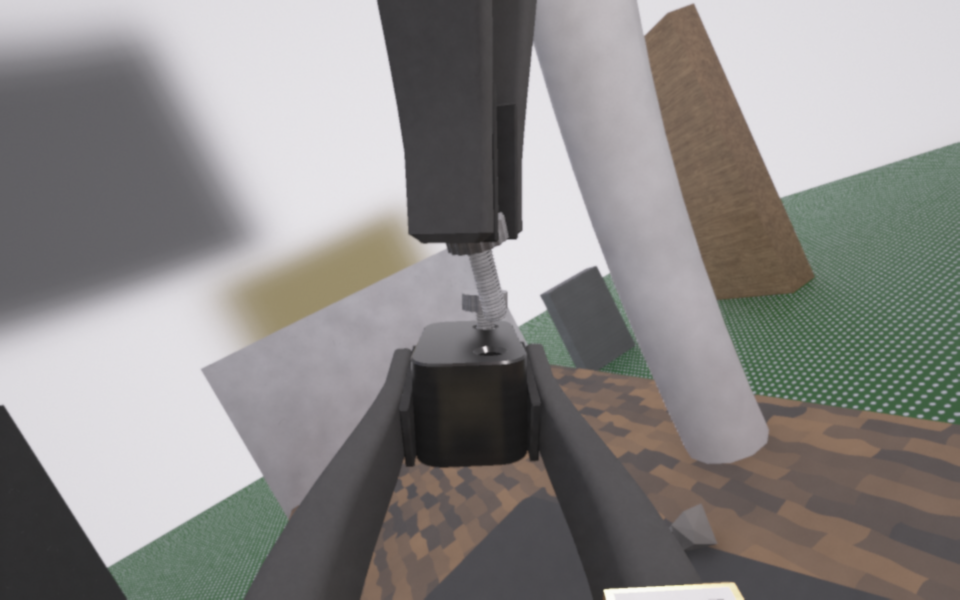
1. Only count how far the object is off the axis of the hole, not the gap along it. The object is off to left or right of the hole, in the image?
Right
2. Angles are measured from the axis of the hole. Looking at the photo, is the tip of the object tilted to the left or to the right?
To the right.
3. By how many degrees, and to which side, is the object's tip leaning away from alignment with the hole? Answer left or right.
12 degrees, right
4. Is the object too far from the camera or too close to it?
Too far from the camera, by 1.5 mm.
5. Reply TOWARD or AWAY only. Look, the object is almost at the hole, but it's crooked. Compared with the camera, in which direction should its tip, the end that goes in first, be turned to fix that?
TOWARD
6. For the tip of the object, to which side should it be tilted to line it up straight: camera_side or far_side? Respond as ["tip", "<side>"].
["tip", "camera_side"]
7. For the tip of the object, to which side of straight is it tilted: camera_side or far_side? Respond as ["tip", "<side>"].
["tip", "far_side"]
